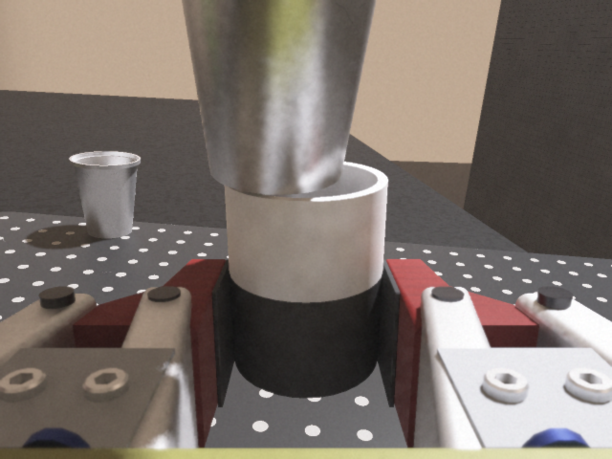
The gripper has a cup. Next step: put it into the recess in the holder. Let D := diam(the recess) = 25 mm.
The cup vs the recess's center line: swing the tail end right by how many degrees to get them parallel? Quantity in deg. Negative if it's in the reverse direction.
-2
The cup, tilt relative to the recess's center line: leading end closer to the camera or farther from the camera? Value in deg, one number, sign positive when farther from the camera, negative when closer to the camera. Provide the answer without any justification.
6
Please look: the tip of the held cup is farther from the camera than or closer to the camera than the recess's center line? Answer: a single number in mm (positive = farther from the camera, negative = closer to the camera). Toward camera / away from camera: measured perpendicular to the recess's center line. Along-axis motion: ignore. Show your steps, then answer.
Leading end at (276,169), recess at (305,177)
Gap along the axis ≈ 1.6 mm
Pushed straight in, it lands at (276,178)
Its miss has a component of 1.4 px closer to the camera
Scale that way ≈ 1.46 px/mm
Offset = 1.4 / 1.46 = 1.0 mm
=> -1.0
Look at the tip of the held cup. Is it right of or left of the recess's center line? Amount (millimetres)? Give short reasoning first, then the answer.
Leading end at (276,169), recess at (305,177)
Gap along the axis ≈ 1.6 mm
Pushed straight in, it lands at (276,178)
Its miss has a component of 29.6 px left
Scale that way ≈ 5.8 px/mm
Offset = 29.6 / 5.8 = 5.1 mm
=> 5.1 mm left
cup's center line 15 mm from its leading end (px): (277,79)
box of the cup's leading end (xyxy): [210, 149, 341, 194]
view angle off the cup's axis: 70°
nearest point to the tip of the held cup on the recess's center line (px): (305,168)
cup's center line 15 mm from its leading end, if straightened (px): (274,78)
